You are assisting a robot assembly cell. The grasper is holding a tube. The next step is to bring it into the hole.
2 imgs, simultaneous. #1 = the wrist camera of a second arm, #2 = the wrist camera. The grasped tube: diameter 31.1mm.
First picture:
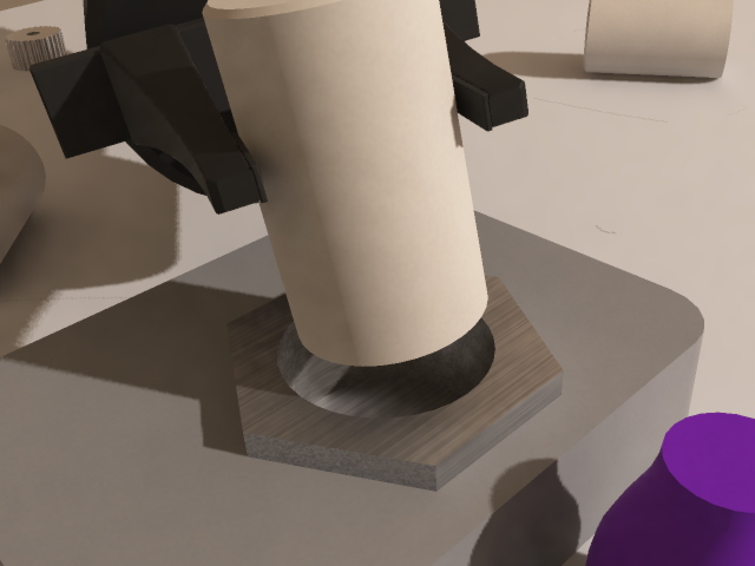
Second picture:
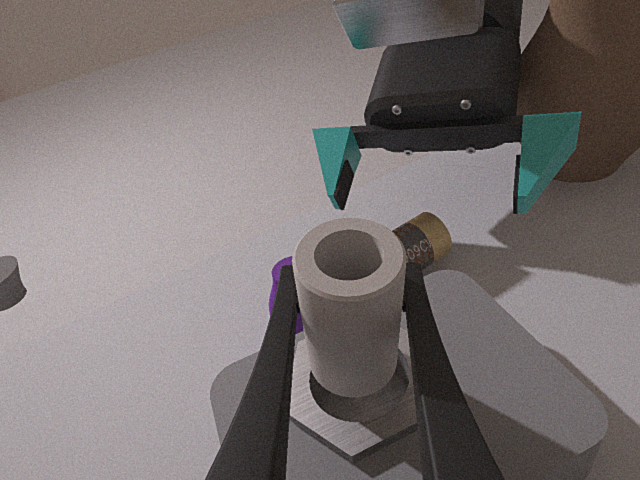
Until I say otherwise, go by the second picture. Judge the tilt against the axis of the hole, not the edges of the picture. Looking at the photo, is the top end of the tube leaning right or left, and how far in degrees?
Right, 6°

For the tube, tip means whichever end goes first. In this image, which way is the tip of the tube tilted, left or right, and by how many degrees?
Left, 6 degrees

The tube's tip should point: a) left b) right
b

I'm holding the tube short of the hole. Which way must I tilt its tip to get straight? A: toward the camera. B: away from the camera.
A

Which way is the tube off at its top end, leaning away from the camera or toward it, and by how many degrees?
Toward the camera, 7°

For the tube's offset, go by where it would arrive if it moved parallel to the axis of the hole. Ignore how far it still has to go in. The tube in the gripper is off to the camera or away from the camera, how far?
Away from the camera, 2 mm.
